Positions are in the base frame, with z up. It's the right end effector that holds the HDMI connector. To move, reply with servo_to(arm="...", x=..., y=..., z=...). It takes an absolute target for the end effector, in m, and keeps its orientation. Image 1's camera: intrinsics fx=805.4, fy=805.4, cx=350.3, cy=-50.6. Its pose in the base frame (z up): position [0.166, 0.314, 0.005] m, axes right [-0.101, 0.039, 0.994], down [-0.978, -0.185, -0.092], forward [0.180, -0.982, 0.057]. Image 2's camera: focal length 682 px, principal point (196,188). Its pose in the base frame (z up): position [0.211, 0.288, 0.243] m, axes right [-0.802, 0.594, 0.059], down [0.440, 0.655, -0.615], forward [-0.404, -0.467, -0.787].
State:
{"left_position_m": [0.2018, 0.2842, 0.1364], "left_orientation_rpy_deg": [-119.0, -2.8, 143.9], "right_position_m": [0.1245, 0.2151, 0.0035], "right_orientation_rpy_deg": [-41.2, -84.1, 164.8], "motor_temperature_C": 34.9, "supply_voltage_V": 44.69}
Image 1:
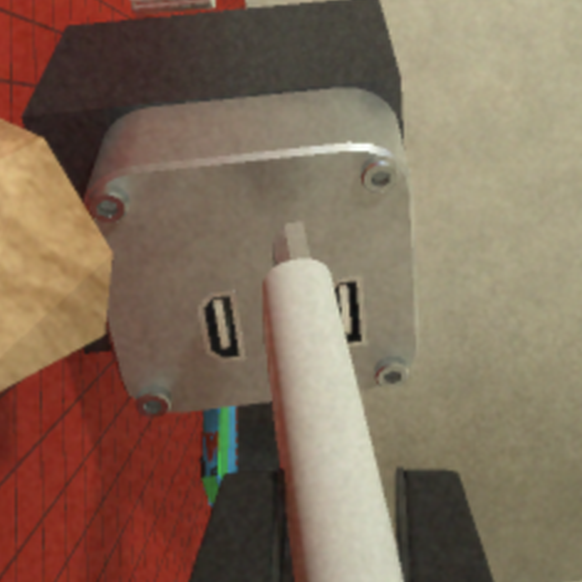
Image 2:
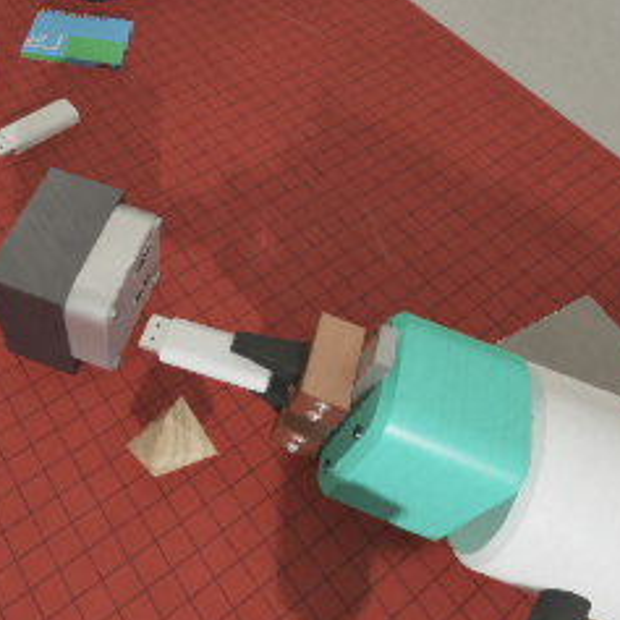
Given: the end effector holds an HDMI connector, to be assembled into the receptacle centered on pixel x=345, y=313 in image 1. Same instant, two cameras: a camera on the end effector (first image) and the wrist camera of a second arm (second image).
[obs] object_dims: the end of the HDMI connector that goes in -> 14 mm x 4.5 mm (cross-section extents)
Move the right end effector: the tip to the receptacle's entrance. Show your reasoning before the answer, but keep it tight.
Now at [0.1245, 0.2151, 0.0035]
Move by [-0.0139, -0.0232, 0.0079]
x: 0.1245 - 0.0139 = 0.1106
y: 0.2151 - 0.0232 = 0.1919
z: 0.0035 + 0.0079 = 0.0114
So: servo_to(arm="right", x=0.1106, y=0.1919, z=0.0114)
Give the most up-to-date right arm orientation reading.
[-41.2, -84.1, 164.8]
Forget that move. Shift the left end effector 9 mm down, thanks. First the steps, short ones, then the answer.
Now at [0.2018, 0.2842, 0.1364]
Move by [0.0000, 0.0000, -0.0090]
x: 0.2018 + 0.0000 = 0.2018
y: 0.2842 + 0.0000 = 0.2842
z: 0.1364 - 0.0090 = 0.1274
So: servo_to(arm="left", x=0.2018, y=0.2842, z=0.1274)
